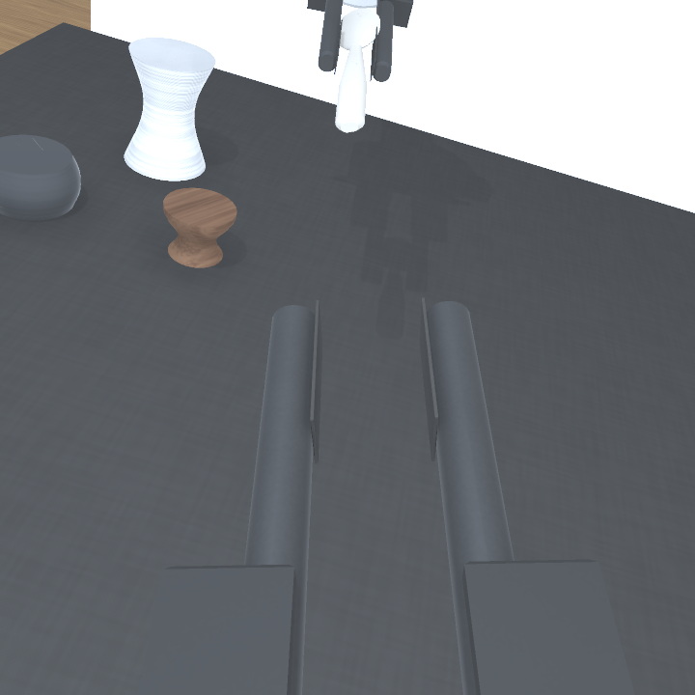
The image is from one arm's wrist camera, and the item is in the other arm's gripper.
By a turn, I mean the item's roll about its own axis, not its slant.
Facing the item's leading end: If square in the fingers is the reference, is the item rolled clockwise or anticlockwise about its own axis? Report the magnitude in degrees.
Anticlockwise, 22.4 degrees
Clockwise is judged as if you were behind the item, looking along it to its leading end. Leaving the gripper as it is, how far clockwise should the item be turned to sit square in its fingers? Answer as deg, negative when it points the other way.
-22.4
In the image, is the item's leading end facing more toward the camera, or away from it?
Toward
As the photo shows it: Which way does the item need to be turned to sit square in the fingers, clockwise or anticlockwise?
Clockwise
